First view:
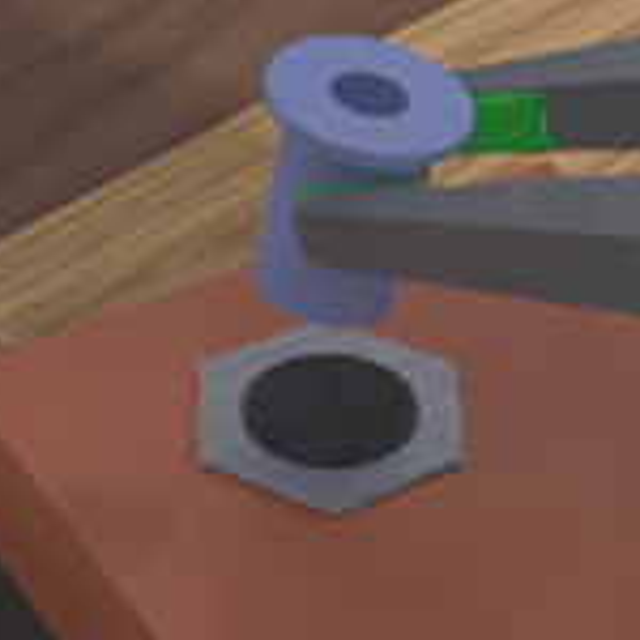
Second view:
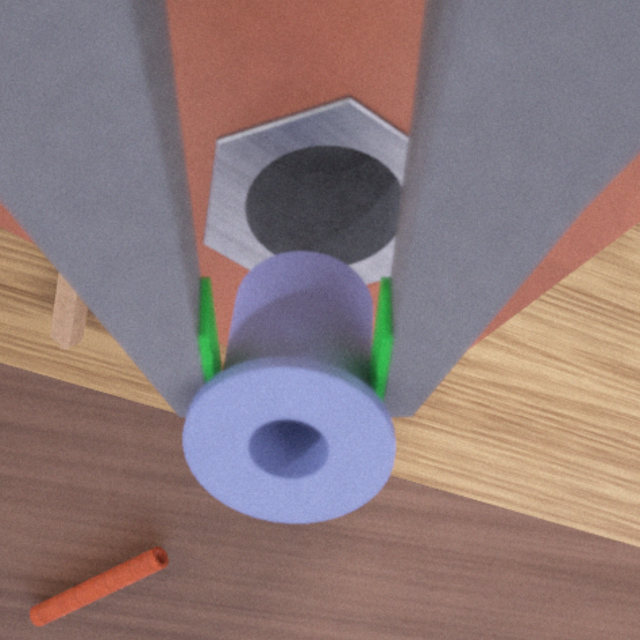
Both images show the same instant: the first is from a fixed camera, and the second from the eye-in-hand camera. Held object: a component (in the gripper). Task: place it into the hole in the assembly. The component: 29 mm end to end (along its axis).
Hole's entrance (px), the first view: (329, 409)
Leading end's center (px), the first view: (325, 281)
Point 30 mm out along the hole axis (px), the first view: (335, 227)
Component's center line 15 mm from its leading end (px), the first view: (347, 187)
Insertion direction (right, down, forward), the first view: [-0.04, 0.76, 0.65]
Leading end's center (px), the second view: (304, 308)
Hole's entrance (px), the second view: (325, 209)
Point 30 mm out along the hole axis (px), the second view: (328, 357)
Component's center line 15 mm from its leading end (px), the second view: (296, 376)
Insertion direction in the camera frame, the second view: [0.00, -0.75, 0.66]
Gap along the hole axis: 18.5 mm
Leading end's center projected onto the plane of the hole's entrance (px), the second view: (303, 221)
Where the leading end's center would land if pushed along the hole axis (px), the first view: (322, 391)
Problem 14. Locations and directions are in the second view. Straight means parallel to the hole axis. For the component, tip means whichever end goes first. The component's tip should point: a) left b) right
a
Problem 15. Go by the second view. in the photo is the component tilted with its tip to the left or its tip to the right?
right
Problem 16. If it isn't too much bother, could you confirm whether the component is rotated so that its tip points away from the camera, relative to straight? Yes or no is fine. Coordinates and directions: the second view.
Yes
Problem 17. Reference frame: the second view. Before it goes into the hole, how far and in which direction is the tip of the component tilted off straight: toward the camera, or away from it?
9° away from the camera
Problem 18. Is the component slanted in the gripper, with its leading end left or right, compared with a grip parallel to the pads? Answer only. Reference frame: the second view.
Right
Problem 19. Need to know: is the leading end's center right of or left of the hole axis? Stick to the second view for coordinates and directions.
Left
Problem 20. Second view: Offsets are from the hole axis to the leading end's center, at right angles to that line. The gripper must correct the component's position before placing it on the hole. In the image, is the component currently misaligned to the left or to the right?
To the left
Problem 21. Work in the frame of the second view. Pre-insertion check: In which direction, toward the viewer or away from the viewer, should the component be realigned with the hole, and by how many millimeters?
Toward the viewer, 2.2 mm
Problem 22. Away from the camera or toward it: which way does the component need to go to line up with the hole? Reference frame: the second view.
toward
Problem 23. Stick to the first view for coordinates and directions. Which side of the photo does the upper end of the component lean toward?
The right.
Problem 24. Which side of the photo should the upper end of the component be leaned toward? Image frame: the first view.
The left.
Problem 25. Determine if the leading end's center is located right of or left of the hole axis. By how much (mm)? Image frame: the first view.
1.1 mm left
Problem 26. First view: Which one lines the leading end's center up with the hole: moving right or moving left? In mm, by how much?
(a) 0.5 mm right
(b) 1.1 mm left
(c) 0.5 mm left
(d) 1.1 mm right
d
